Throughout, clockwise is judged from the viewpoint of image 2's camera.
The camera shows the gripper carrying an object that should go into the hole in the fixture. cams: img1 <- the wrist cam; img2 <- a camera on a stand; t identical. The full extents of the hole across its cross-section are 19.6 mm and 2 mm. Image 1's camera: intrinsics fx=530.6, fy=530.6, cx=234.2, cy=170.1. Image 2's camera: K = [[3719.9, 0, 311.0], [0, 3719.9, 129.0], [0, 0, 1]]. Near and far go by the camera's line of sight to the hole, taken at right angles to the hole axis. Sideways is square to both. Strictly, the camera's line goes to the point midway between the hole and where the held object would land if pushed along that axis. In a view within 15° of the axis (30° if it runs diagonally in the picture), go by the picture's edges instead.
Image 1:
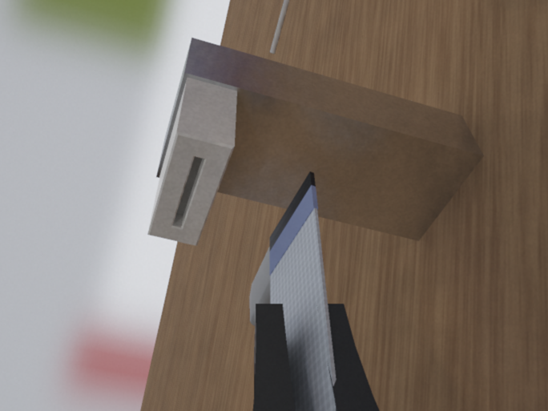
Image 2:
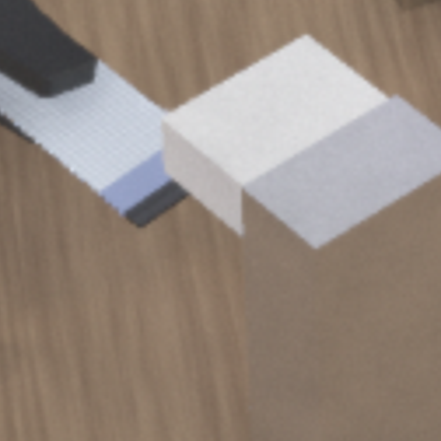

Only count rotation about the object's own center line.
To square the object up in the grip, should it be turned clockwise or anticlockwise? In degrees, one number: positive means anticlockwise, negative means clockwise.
-21

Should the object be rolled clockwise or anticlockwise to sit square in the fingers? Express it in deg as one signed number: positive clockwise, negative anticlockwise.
+21
